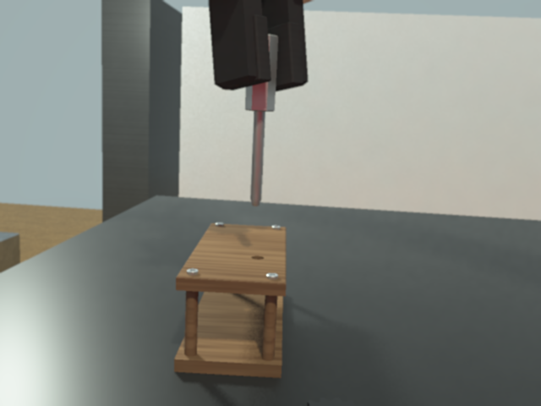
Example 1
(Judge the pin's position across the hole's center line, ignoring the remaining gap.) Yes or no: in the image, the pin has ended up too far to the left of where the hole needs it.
Yes
